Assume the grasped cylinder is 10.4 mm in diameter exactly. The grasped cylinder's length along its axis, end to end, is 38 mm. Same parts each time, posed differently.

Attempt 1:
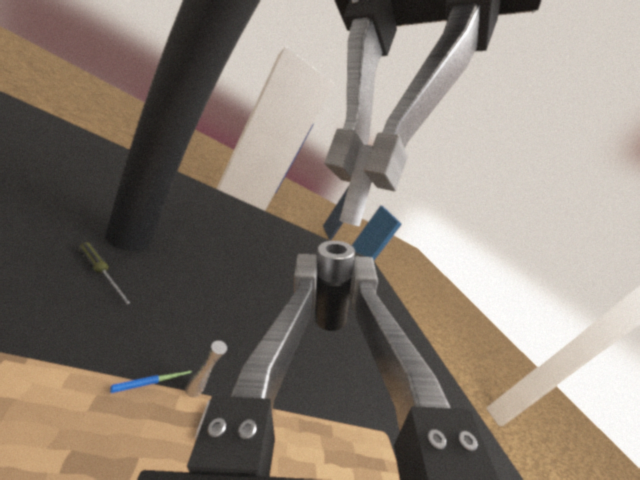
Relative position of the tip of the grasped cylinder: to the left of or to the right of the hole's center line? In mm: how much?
Right, 5.5 mm
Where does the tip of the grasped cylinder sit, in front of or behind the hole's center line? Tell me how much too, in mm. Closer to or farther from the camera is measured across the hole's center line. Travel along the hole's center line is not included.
Behind, 5.7 mm
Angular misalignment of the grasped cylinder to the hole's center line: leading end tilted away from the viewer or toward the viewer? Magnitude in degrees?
Toward, 18 degrees
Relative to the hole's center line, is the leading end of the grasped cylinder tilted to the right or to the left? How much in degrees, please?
Left, 10 degrees

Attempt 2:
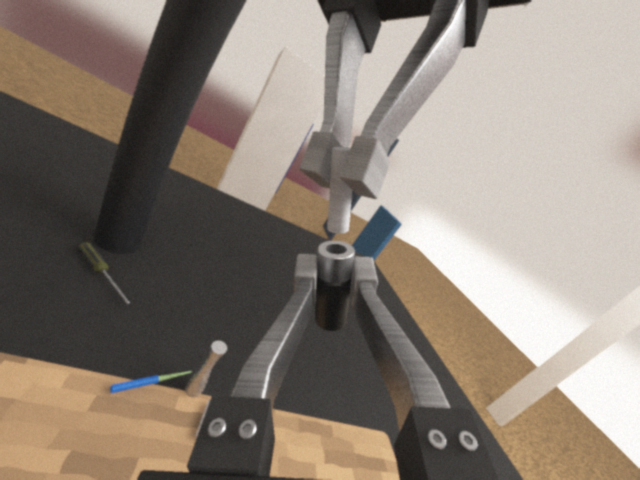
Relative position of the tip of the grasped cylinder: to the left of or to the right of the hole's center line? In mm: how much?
0.0 mm
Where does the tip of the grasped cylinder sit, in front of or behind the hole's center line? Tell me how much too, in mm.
0.0 mm
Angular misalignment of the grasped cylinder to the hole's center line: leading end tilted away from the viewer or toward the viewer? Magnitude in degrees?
0 degrees
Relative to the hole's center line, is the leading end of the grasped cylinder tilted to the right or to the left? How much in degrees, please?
0 degrees

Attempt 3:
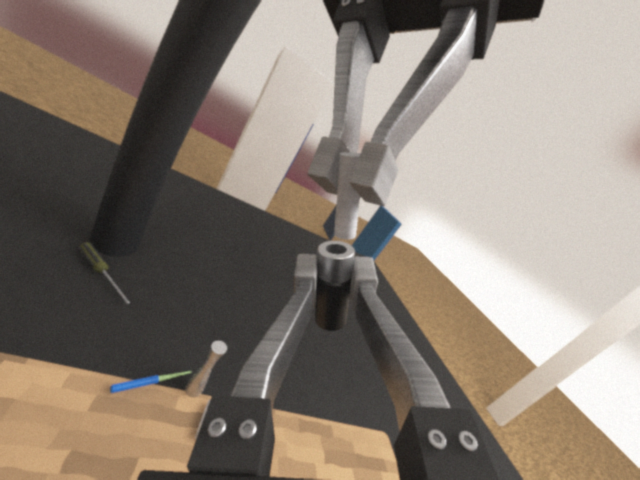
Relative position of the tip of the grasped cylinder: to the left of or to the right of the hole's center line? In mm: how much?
Right, 3.6 mm
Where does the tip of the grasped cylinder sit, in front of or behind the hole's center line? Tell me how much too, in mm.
In front, 2.1 mm
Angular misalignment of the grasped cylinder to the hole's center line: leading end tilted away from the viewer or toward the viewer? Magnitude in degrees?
0 degrees
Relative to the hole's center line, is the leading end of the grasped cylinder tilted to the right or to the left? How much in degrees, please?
0 degrees

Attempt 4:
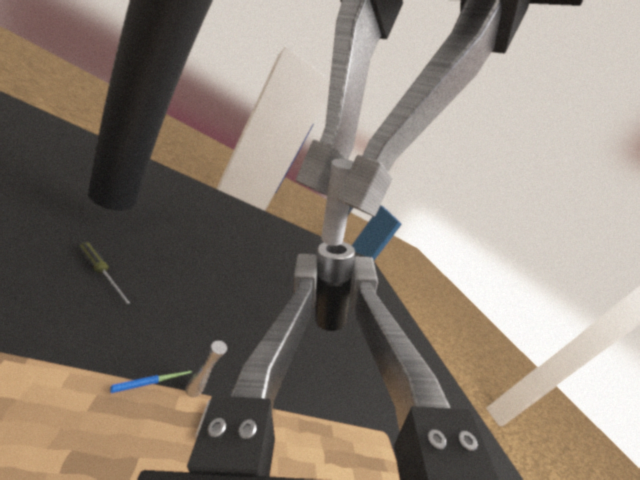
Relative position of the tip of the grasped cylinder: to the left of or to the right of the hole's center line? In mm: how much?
Left, 2.4 mm
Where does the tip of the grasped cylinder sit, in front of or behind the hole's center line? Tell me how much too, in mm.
In front, 4.6 mm
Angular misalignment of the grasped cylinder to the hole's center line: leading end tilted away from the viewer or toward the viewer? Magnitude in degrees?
Away, 10 degrees
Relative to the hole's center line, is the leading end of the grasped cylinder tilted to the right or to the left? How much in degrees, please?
Left, 4 degrees

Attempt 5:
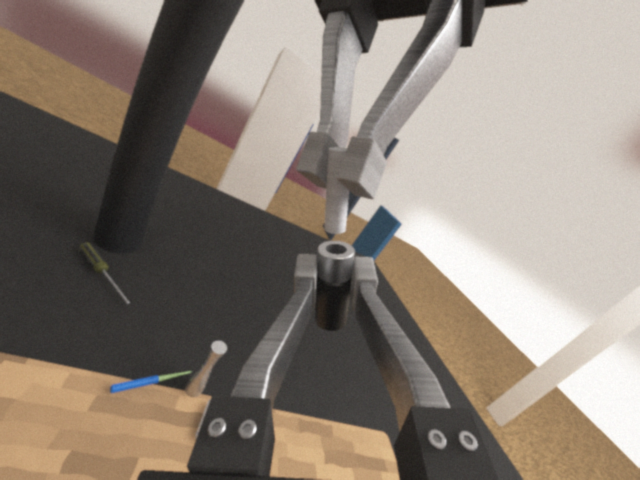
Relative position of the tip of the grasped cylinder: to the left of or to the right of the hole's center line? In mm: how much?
Left, 1.5 mm
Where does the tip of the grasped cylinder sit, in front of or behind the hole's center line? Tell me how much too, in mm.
In front, 0.2 mm
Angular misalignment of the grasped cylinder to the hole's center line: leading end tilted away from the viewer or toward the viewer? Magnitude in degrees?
0 degrees
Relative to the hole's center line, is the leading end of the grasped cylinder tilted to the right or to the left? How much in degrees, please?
0 degrees

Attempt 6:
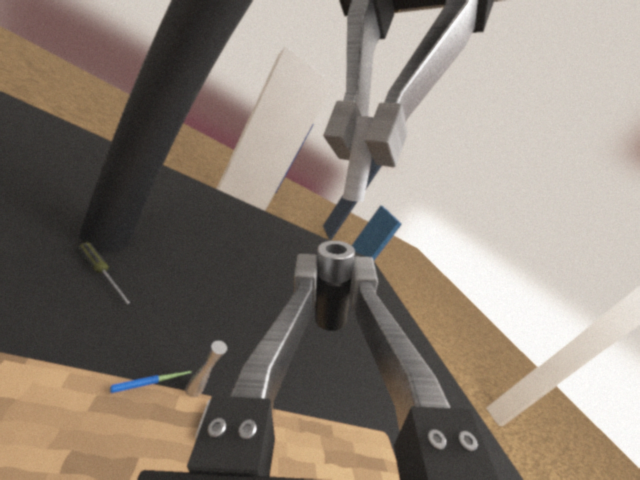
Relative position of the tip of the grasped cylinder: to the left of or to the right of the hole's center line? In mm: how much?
Right, 6.0 mm
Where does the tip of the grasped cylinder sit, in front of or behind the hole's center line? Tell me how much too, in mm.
Behind, 10.1 mm
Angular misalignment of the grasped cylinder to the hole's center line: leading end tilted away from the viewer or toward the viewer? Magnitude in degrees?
Toward, 9 degrees
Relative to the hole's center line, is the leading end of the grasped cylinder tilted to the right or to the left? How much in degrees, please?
Left, 5 degrees

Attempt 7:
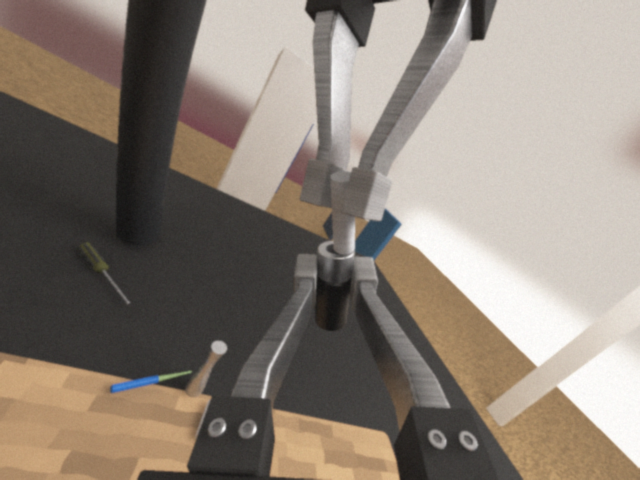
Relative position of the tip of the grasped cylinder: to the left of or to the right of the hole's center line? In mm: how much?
Right, 3.8 mm
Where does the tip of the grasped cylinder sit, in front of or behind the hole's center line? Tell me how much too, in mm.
In front, 2.4 mm
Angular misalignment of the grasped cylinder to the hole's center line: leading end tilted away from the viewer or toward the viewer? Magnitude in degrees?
Away, 11 degrees
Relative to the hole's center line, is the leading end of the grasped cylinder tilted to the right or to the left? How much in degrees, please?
Right, 5 degrees

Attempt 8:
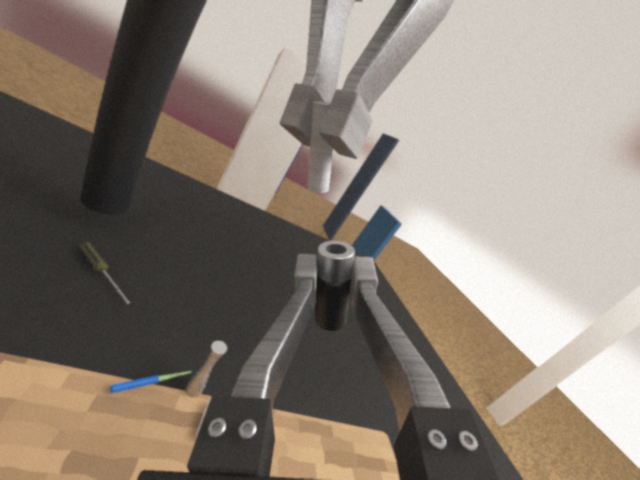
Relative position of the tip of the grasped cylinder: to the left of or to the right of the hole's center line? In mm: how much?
Left, 10.9 mm
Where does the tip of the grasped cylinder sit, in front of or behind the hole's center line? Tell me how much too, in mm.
Behind, 8.6 mm
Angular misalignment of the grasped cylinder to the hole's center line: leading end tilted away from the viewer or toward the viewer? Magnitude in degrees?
Away, 6 degrees
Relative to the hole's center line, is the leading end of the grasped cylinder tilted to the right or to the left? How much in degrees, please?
Left, 3 degrees
